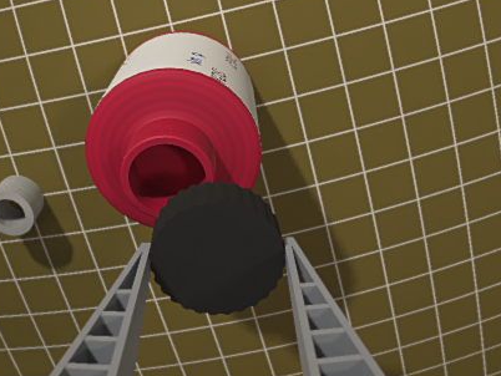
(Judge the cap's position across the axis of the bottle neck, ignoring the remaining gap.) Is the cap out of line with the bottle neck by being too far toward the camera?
No
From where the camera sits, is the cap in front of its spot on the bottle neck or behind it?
behind
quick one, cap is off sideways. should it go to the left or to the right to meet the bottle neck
to the left
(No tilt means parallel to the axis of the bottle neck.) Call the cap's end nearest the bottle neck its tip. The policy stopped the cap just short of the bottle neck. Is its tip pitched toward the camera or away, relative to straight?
Its tip is pitched away from the camera.
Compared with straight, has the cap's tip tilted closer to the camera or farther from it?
Farther from the camera.
